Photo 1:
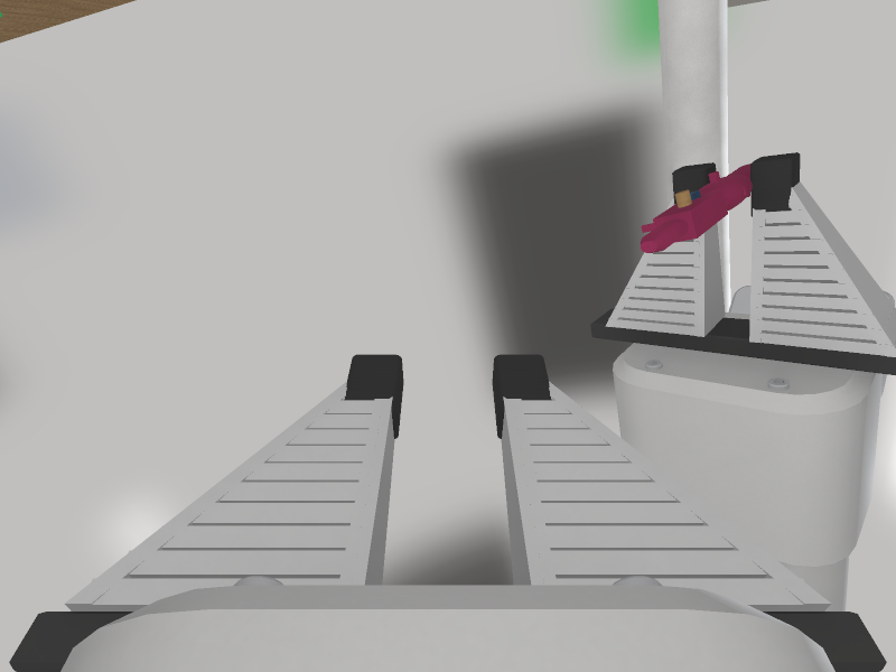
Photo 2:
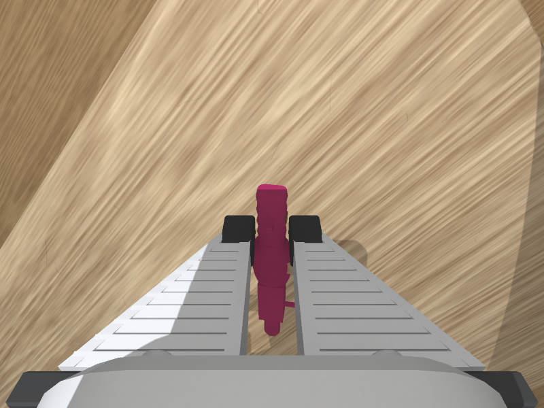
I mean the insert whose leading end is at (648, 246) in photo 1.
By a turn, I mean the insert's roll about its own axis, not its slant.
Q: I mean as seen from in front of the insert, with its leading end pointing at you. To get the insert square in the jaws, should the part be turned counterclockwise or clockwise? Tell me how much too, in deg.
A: clockwise, 10°
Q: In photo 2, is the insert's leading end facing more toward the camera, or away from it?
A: away
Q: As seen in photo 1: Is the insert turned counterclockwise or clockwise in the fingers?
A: counterclockwise
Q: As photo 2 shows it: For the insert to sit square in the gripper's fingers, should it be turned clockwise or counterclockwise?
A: counterclockwise
